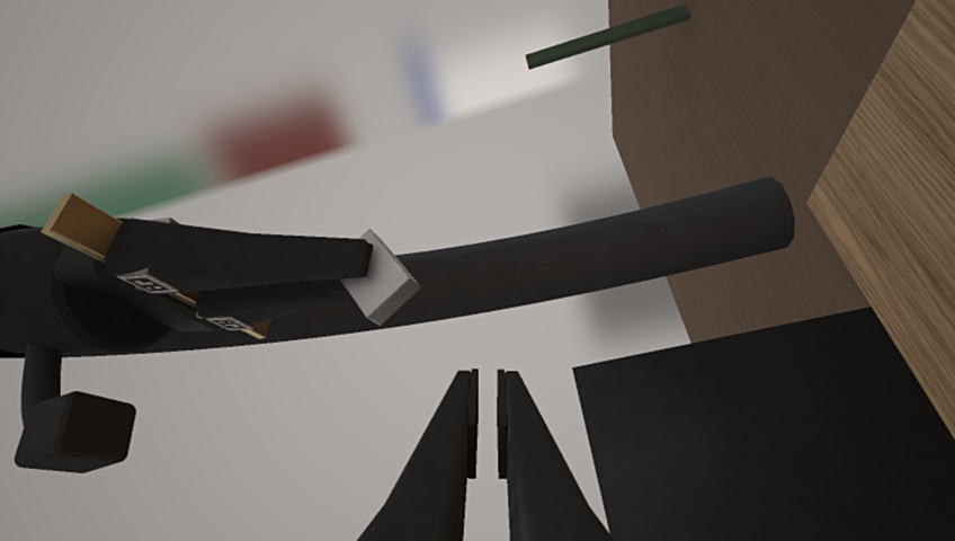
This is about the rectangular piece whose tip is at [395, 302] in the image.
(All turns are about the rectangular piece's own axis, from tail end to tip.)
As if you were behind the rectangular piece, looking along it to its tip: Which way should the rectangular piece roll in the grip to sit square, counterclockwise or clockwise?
counterclockwise
